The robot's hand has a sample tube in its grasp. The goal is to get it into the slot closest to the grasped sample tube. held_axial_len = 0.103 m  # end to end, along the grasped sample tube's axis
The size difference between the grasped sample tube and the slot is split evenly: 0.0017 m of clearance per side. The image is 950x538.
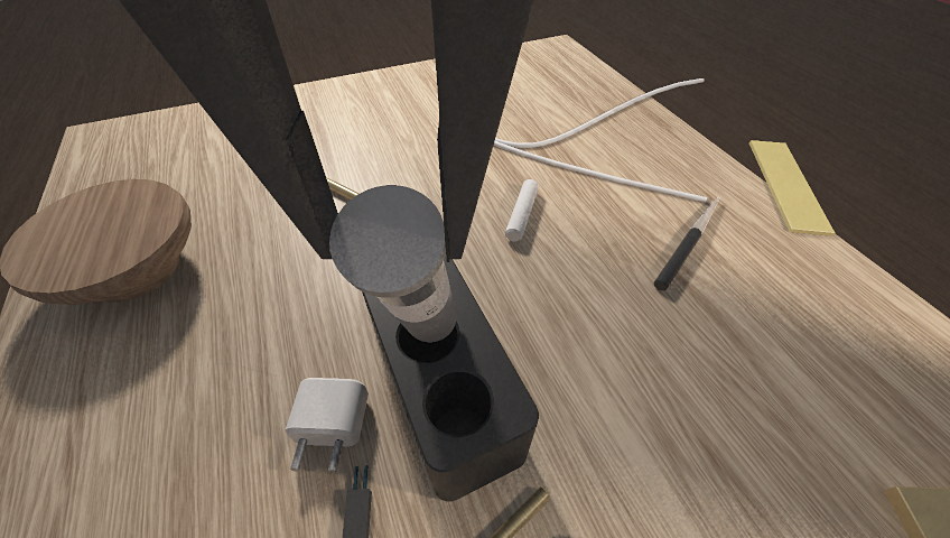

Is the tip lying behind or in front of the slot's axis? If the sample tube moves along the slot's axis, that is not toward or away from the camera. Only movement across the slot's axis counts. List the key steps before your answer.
Tip at (431, 316), slot at (427, 334)
Gap along the axis ≈ 5.6 mm
Pushed straight in, it lands at (431, 322)
Its miss has a component of 10.8 px away from the viewer
Scale that way ≈ 1.68 px/mm
Offset = 10.8 / 1.68 = 6.4 mm
Answer: Behind

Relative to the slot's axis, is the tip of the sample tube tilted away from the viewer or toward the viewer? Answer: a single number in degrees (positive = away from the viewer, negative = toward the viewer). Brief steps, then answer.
If it were straight, the sample tube would be seen about 34° from end-on
It's seen about 14° from end-on
Its back end leans 34 - 14 = 20° toward the viewer, so its tip points away from the viewer
Answer: 20

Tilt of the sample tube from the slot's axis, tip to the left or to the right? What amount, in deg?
Right, 5°
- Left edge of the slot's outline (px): (398, 339)
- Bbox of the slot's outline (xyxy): [398, 309, 457, 360]
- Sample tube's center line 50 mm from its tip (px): (416, 289)
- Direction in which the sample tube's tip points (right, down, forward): [0.02, 0.32, 0.95]
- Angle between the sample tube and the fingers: 21°
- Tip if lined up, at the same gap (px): (426, 328)
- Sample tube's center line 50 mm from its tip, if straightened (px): (421, 249)
